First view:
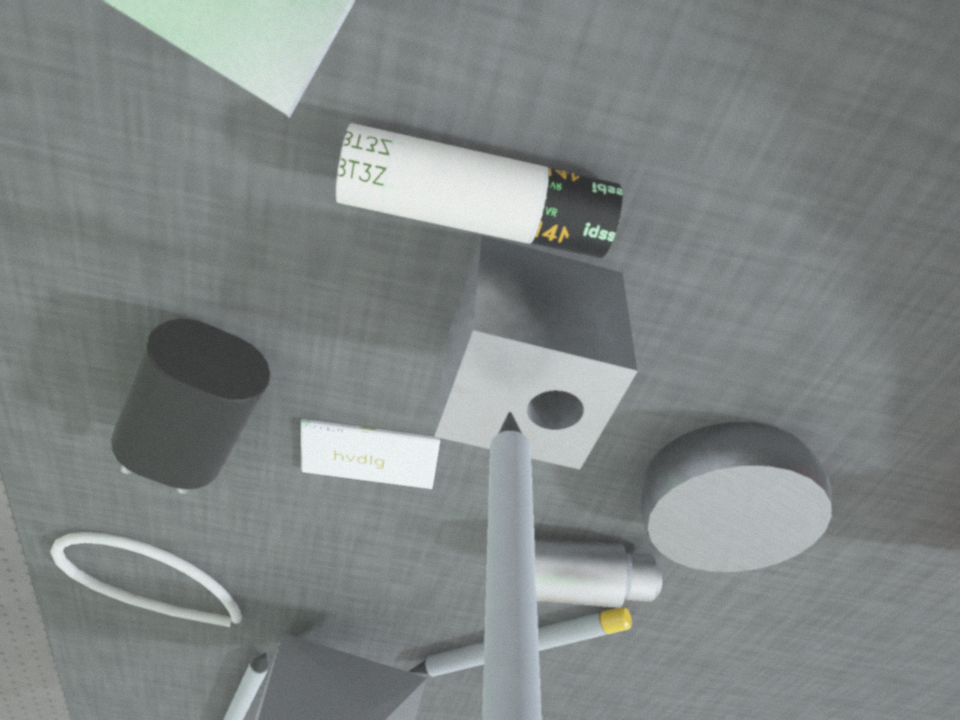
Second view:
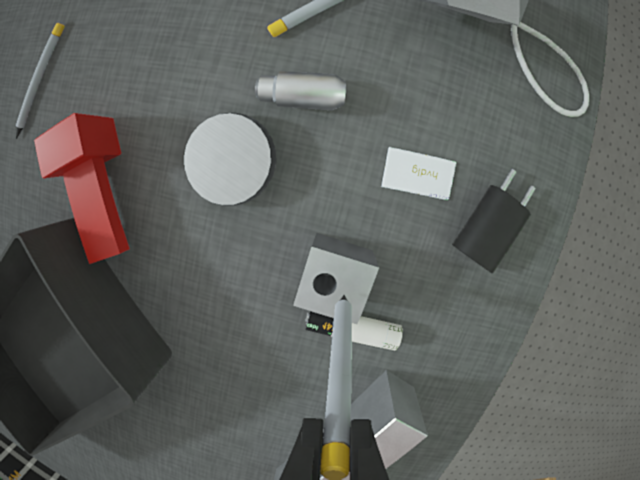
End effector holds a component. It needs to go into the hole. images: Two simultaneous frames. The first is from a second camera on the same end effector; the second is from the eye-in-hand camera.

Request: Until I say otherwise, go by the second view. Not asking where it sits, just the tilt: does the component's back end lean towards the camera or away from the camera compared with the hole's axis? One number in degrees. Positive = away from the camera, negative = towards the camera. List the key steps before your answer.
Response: Leading end at (344, 295)
50 mm back along its center line: (341, 353)
If it were straight, that would be at (344, 338)
The difference has a component of 15.5 px away from the camera
At about 1.98 px/mm, that's 15.5 / 1.98 = 7.8 mm
Its back end leans asin(7.8 / 50) = 9° that way, so its leading end points towards the camera
So: 9
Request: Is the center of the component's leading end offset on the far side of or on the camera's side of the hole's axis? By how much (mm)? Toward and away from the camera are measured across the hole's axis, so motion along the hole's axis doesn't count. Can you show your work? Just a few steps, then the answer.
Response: The second view: leading end at (344, 295), hole at (324, 284)
The first view: leading end at (510, 413), hole at (555, 410)
Let g be the gap along the axis, d the offset away from the second view's camera, and s the offset to the right in the second view
s ≈ 11.2 mm
In the second view it looks 4.6 mm out along the axis: 0.35 g + 0.93 d - 0.08 s = 4.6
In the first view it looks 0.4 mm out along the axis: 0.72 g - 0.69 d - 0.07 s = 0.4
Solving: g = 5.4 mm, d = 3.9 mm
So: 3.9 mm to the far side
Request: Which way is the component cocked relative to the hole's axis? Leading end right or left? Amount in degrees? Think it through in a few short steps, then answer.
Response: Leading end at (344, 295)
50 mm back along its center line: (341, 353)
If it were straight, that would be at (344, 338)
The difference has a component of 1.9 px left
At about 2.33 px/mm, that's 1.9 / 2.33 = 0.8 mm
Its back end leans asin(0.8 / 50) = 1° that way, so its leading end points right
So: 1 degree right
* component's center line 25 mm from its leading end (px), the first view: (510, 485)
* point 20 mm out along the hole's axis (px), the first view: (557, 474)
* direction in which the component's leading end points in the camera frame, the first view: [0.04, -0.55, 0.83]
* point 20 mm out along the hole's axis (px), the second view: (322, 297)
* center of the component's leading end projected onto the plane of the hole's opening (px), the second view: (343, 291)
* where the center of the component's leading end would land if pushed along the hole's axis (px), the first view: (510, 397)
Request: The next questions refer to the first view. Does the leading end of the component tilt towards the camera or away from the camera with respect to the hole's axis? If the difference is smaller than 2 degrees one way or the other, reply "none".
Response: away
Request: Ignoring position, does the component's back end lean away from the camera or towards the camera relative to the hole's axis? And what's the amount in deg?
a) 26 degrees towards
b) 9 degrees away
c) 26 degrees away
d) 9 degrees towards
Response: d
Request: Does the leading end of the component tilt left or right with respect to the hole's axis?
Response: left
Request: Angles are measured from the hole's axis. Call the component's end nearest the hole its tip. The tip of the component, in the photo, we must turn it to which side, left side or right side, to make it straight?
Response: right
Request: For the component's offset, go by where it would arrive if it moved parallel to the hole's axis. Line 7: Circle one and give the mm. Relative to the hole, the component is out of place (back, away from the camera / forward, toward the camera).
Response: Forward, toward the camera, 4.6 mm
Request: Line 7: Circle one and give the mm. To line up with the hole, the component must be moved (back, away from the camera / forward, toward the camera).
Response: Back, away from the camera, 4.6 mm
